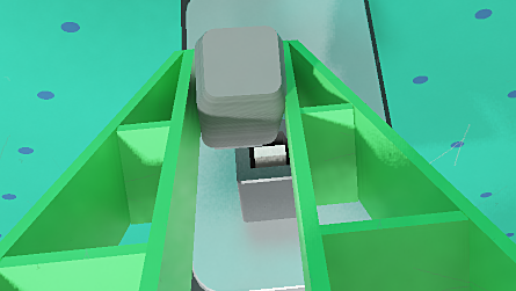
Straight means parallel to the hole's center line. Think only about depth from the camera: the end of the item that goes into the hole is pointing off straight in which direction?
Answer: Away from the camera
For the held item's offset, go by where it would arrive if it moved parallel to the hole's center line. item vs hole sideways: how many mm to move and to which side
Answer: 5.6 mm, right
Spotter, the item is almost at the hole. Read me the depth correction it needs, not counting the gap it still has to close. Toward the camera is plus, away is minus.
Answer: -9.9 mm
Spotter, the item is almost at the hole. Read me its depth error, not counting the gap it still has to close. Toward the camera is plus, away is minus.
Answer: +9.9 mm
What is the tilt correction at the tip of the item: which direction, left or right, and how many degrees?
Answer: Right, 3°
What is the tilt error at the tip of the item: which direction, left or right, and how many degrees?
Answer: Left, 3°
